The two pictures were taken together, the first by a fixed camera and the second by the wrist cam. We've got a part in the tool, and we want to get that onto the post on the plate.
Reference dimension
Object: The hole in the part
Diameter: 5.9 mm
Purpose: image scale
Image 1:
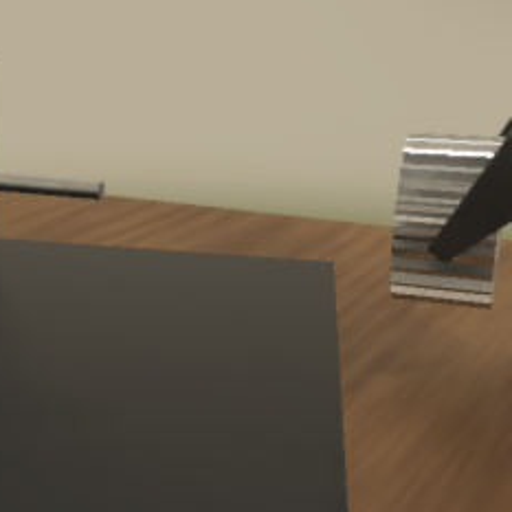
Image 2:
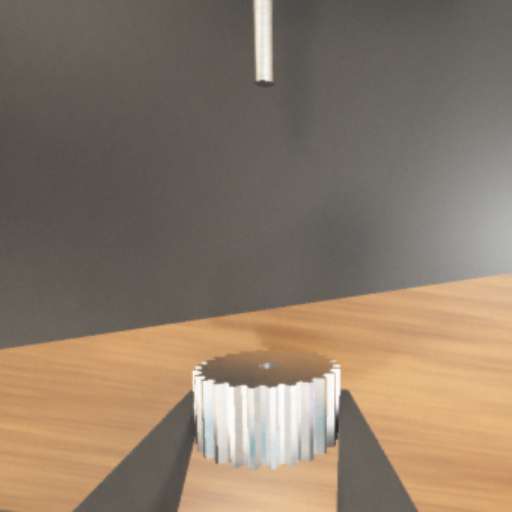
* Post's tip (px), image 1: (101, 190)
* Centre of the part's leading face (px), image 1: (402, 215)
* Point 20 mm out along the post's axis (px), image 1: (166, 196)
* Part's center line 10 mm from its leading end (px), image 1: (444, 219)
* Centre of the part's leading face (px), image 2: (268, 365)
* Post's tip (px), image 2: (264, 83)
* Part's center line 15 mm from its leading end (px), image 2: (269, 411)
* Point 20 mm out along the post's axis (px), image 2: (265, 156)
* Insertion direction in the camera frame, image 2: [0.01, -0.99, -0.15]
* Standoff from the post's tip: 83.2 mm
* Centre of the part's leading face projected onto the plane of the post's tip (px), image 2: (264, 83)
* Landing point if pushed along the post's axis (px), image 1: (101, 190)
